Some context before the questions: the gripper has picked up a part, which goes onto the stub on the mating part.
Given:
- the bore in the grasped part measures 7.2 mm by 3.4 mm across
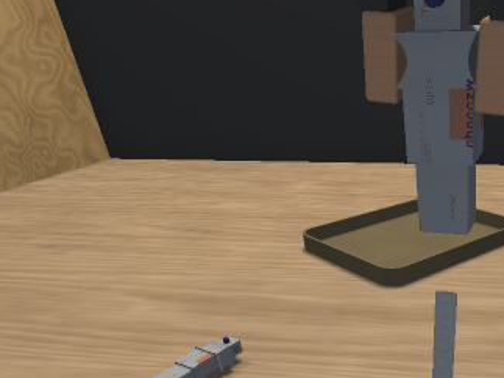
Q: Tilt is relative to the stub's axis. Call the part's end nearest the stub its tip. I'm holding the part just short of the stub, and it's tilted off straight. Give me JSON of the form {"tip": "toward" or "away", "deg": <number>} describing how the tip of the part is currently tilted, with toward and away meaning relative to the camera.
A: {"tip": "away", "deg": 15}

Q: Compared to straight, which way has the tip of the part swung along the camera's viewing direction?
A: Away from the camera

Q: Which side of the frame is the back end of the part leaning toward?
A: Left

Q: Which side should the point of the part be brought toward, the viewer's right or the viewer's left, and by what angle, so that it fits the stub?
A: The viewer's left, 4°

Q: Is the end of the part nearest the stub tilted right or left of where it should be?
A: right
